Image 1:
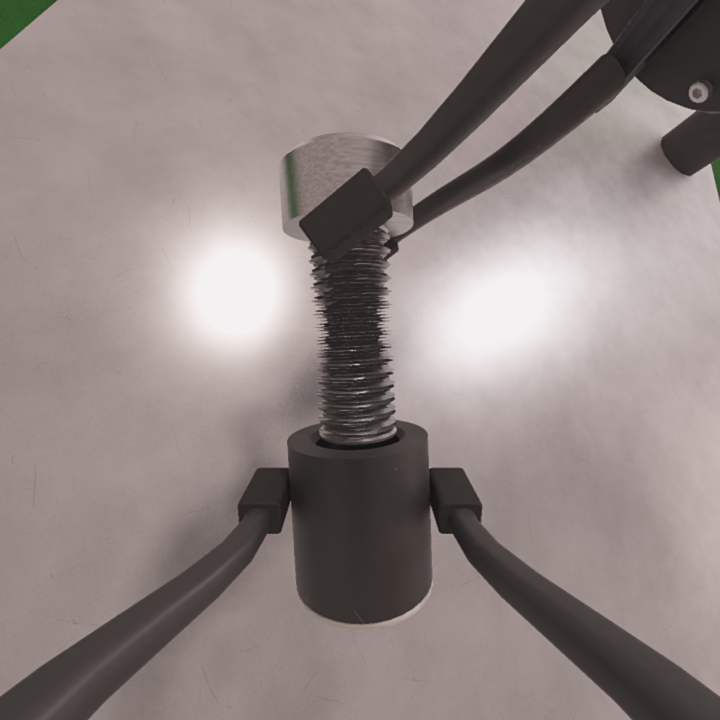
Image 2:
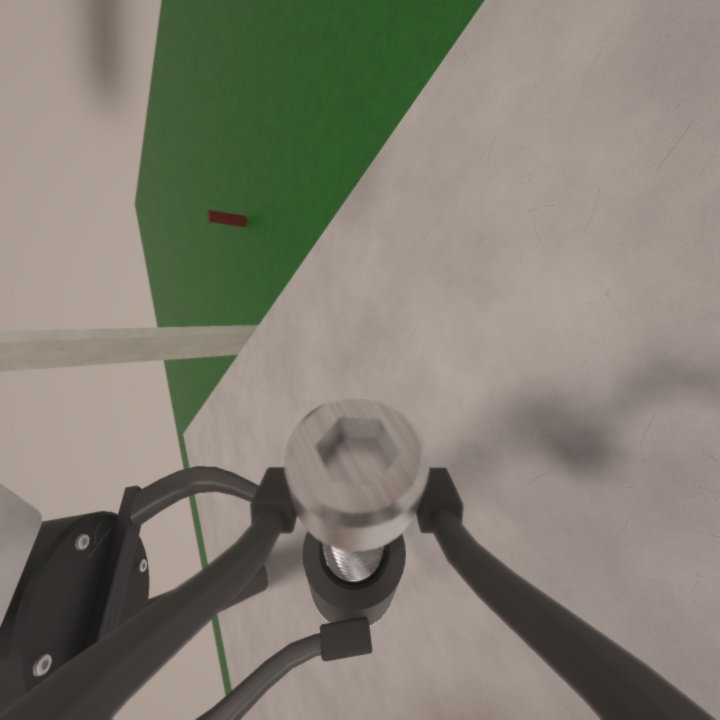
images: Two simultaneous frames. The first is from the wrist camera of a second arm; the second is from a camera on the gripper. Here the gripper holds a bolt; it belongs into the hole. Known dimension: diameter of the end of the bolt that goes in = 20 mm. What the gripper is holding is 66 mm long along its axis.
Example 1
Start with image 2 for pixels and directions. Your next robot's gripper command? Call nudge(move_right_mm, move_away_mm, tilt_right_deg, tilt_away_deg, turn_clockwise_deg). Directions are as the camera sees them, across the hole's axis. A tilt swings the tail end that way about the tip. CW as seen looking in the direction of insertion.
nudge(0.4, 0.2, 0, 0, 0)
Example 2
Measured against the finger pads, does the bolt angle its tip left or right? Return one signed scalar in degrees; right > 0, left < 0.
-1
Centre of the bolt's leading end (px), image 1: (358, 434)
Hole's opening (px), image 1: (357, 434)
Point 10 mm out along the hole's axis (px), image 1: (355, 395)
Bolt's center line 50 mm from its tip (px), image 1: (348, 230)
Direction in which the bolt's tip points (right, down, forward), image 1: [0.05, 1.00, 0.08]
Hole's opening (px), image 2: (354, 549)
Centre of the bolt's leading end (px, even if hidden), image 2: (353, 549)
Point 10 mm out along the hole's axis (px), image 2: (354, 539)
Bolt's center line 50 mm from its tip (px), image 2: (356, 482)
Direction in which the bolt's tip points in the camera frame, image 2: [-0.03, 0.69, 0.72]
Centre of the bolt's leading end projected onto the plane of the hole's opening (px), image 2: (353, 549)
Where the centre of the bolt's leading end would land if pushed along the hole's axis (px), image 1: (358, 435)
